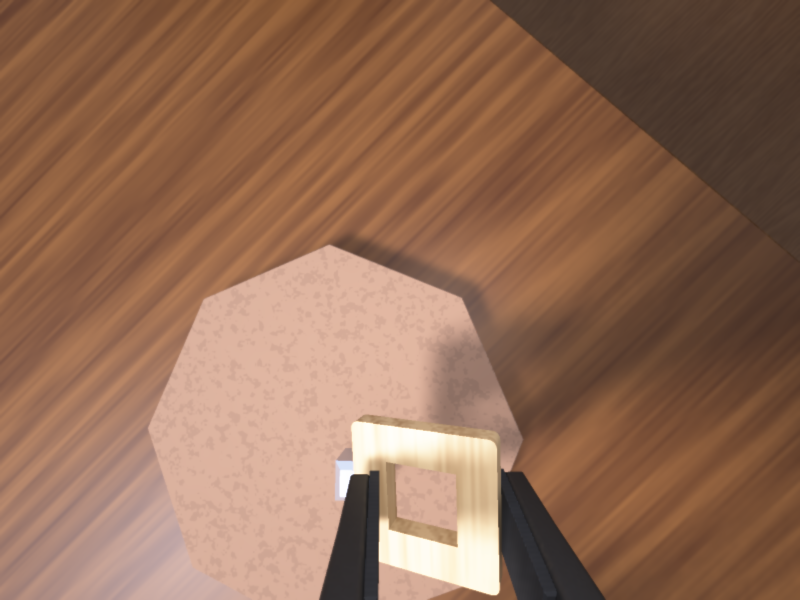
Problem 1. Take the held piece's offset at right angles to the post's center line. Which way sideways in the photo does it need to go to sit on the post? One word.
left

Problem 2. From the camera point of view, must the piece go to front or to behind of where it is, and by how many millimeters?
To behind, 11.5 mm

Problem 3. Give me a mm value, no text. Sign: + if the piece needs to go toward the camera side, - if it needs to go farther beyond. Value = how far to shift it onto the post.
-11.5

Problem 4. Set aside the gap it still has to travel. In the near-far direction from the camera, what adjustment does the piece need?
Move it farther from the camera.

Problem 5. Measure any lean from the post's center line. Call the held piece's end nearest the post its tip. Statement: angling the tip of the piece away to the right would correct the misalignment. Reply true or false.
false

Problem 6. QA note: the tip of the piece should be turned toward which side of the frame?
Left

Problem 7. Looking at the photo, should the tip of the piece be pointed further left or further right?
It should be pointed further left.

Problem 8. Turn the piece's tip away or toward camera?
away

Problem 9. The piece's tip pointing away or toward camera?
toward

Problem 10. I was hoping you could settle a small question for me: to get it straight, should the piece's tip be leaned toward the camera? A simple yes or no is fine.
No
